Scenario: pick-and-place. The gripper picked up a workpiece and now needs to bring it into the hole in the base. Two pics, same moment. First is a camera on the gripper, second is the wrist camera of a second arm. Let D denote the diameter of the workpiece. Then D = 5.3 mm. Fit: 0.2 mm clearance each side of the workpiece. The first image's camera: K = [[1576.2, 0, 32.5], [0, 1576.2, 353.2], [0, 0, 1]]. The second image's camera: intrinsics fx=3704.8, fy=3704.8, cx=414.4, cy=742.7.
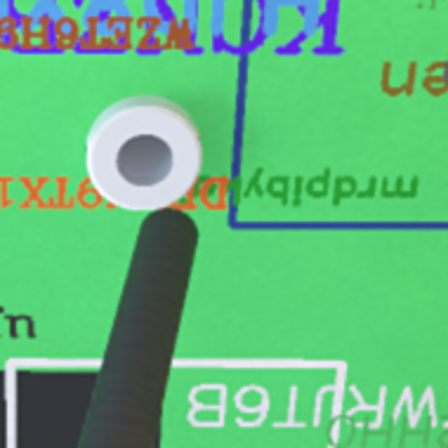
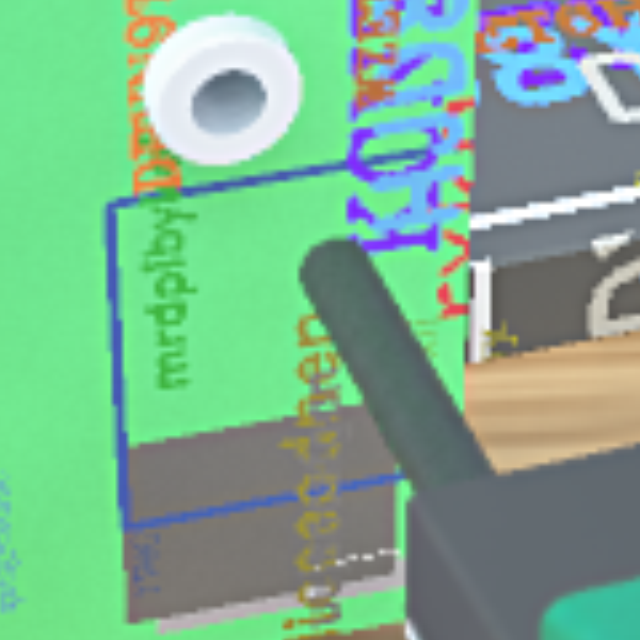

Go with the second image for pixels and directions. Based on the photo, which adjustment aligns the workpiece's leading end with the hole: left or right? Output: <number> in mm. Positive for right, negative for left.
-1.8
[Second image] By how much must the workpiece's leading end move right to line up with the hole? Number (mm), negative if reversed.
-1.8
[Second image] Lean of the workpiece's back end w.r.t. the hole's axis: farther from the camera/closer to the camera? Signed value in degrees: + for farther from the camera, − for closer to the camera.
-10
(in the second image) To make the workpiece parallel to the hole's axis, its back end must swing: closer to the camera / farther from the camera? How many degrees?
farther, 10°
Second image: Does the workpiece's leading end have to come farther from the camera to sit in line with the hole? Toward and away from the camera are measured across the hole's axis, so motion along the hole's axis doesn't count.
no
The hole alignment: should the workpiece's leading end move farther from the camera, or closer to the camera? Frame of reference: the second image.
closer
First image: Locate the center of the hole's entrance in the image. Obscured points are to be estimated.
(144,160)
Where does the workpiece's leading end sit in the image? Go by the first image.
(169,234)
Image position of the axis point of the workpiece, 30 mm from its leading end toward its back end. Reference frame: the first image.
(120,431)
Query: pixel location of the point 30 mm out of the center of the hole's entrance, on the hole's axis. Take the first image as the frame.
(160,312)
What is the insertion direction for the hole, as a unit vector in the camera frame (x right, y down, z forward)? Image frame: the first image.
[0.01, -0.53, 0.85]
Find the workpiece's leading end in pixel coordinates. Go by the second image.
(335,271)
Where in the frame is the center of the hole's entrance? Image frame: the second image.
(228,103)
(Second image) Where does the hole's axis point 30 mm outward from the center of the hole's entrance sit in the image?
(342,347)
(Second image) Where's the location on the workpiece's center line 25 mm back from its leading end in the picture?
(430,440)
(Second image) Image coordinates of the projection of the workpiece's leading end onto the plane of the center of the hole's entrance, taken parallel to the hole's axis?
(259,111)
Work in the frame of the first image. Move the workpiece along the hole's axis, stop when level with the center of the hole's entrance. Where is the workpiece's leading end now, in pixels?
(157,139)
